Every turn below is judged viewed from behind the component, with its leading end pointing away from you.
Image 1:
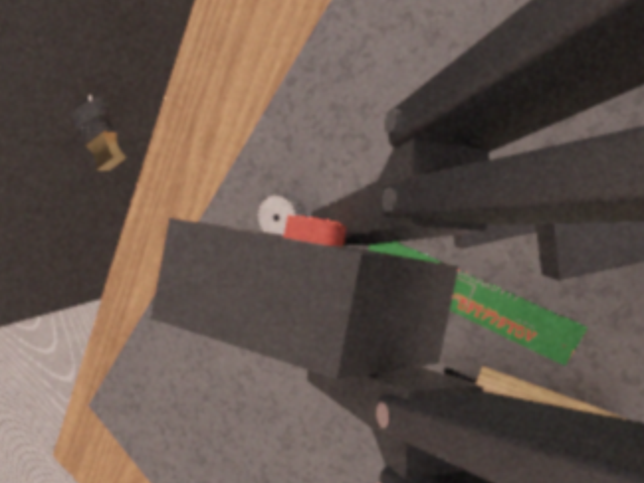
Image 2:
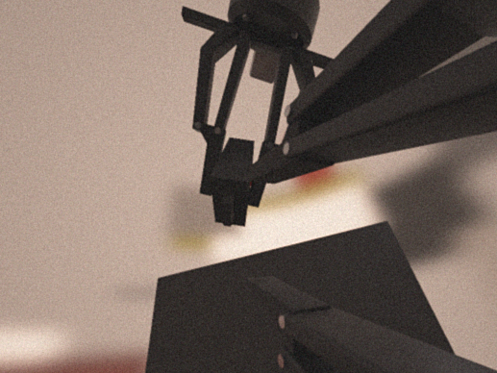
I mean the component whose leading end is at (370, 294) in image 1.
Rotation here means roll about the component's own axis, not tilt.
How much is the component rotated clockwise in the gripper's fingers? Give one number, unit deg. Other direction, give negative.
10
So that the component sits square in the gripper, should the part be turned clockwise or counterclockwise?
counterclockwise
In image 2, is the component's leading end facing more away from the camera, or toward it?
toward
